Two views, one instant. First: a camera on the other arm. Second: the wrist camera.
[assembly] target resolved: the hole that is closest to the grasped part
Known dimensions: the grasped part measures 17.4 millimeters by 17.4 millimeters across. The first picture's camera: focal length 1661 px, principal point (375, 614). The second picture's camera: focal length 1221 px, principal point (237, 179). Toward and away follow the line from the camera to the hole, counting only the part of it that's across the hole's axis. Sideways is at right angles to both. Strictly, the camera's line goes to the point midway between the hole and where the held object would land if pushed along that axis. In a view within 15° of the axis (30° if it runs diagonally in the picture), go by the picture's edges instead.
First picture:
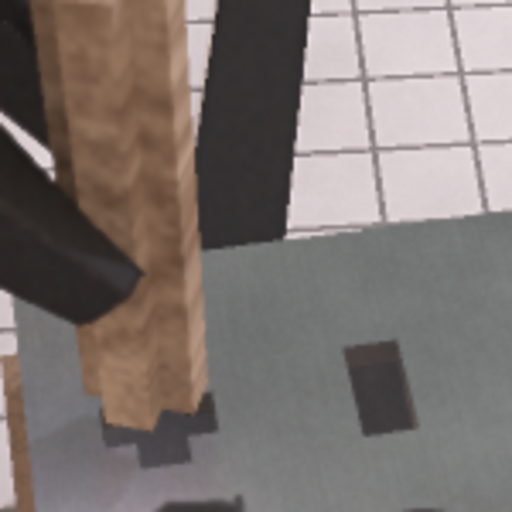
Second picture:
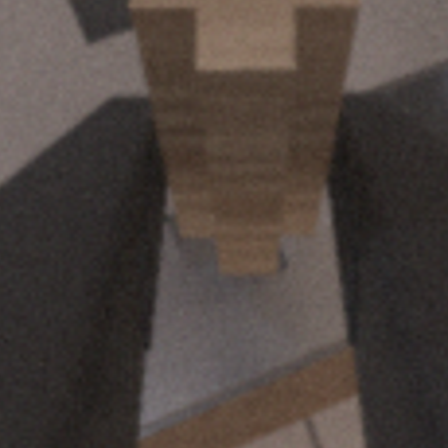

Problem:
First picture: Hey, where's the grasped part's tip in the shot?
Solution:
(146, 388)
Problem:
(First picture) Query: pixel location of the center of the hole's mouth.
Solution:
(159, 419)
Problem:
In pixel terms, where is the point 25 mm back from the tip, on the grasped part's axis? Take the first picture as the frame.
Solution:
(133, 259)
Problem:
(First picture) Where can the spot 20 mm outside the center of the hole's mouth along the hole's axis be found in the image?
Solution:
(145, 337)
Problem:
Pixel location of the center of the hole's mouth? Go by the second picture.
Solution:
(235, 218)
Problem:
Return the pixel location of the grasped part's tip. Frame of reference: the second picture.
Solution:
(247, 209)
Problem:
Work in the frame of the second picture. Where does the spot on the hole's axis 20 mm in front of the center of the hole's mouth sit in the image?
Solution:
(258, 174)
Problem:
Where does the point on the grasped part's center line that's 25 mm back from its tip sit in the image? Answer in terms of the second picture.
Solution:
(246, 149)
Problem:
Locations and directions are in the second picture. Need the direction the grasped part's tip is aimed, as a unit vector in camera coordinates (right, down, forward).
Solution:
[0.01, 0.29, 0.96]
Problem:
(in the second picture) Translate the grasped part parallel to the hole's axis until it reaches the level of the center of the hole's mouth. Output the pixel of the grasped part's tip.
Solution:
(239, 226)
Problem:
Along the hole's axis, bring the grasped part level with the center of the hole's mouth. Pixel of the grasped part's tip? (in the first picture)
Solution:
(151, 420)
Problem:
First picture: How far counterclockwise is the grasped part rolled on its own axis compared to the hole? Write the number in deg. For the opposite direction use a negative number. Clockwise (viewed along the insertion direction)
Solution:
-24
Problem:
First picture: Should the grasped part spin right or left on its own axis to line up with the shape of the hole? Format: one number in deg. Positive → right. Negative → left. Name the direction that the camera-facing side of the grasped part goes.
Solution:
24
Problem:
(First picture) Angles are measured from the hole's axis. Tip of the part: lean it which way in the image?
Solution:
Right
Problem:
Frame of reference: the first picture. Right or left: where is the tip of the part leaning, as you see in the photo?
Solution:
left
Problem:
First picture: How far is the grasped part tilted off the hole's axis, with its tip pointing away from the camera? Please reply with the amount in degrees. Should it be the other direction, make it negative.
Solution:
-8
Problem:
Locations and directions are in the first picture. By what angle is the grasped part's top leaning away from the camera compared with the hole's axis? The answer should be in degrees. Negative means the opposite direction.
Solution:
8
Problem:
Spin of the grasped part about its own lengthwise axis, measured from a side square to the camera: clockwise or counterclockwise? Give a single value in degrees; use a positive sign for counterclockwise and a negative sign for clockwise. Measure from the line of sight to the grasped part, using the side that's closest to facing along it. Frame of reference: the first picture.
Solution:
-21
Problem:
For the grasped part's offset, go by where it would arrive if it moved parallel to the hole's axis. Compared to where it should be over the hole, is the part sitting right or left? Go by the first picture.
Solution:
left
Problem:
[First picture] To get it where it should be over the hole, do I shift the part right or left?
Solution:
right
